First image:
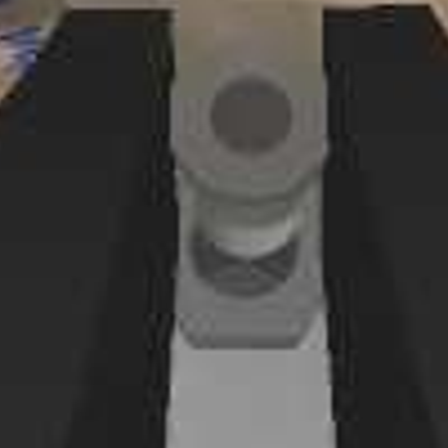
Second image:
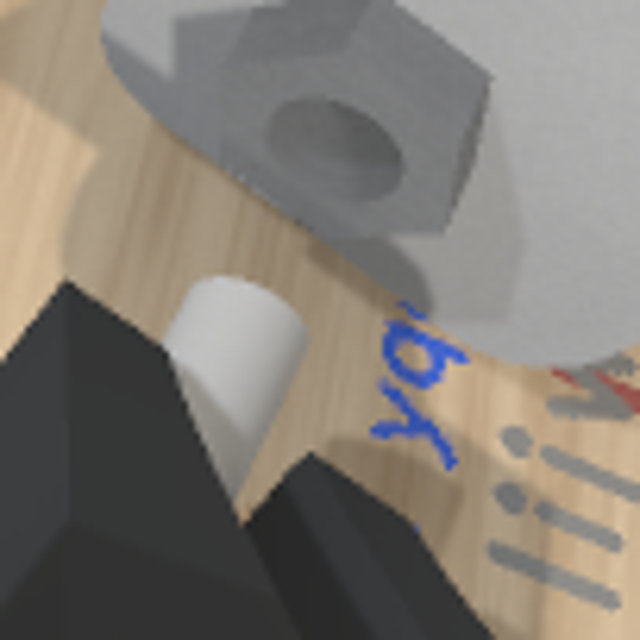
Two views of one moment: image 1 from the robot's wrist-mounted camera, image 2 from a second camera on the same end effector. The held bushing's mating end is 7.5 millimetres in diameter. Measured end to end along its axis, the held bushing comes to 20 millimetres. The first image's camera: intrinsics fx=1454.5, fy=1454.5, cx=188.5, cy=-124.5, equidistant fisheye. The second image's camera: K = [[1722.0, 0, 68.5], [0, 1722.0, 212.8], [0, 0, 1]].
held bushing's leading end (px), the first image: (247, 206)
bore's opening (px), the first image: (243, 245)
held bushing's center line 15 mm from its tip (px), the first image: (250, 143)
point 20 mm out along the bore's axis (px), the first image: (245, 176)
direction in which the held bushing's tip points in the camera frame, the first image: [0.03, 0.48, 0.88]
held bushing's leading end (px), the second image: (247, 321)
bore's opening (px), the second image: (333, 151)
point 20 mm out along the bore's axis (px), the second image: (207, 399)
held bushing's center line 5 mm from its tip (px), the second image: (213, 389)
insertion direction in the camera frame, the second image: [0.44, -0.71, 0.55]
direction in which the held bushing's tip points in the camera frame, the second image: [0.44, -0.71, 0.55]
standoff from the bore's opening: 0.0146 m
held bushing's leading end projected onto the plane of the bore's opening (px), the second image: (337, 144)
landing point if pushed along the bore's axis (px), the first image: (246, 253)
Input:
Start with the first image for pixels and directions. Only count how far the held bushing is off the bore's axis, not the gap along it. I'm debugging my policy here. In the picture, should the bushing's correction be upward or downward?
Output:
Upward
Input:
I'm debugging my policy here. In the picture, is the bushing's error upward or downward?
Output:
Downward
